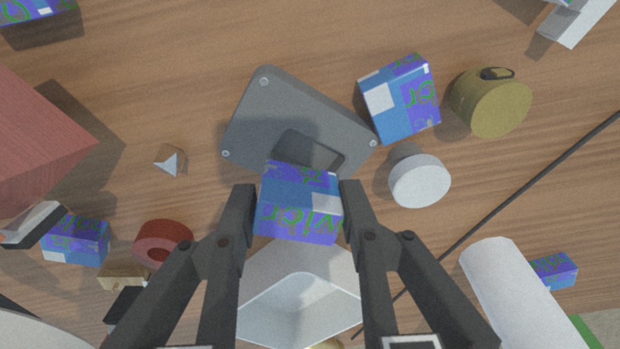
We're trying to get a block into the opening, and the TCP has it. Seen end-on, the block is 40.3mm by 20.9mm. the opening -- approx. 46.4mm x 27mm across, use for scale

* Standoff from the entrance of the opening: 28.3 mm
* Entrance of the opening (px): (308, 159)
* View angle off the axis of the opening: 36°
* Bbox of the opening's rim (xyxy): [266, 127, 348, 185]
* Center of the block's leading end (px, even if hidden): (297, 181)
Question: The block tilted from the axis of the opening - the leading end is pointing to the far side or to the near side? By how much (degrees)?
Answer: 6° to the far side
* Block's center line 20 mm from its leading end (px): (297, 203)
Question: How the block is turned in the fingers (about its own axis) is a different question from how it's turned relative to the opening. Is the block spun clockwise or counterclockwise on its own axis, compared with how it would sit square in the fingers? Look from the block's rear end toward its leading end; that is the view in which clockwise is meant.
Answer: Clockwise
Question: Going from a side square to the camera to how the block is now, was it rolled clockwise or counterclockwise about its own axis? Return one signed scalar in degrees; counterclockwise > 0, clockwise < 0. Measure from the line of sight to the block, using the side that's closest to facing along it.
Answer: -14
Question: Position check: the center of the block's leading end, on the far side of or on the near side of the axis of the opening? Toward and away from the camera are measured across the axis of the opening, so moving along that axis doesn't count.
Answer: Near side
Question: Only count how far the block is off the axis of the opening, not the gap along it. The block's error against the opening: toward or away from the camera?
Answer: Toward
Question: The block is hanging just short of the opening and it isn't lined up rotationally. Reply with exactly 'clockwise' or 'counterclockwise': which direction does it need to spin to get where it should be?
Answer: clockwise
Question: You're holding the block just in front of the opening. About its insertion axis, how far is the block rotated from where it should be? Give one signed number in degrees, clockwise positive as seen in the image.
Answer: -18°
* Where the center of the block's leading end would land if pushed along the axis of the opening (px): (296, 152)
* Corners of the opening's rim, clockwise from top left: (287, 127), (348, 158), (325, 185), (266, 159)
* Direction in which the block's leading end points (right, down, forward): [-0.03, -0.56, 0.83]
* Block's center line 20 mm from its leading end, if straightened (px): (298, 206)
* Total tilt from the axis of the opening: 6°
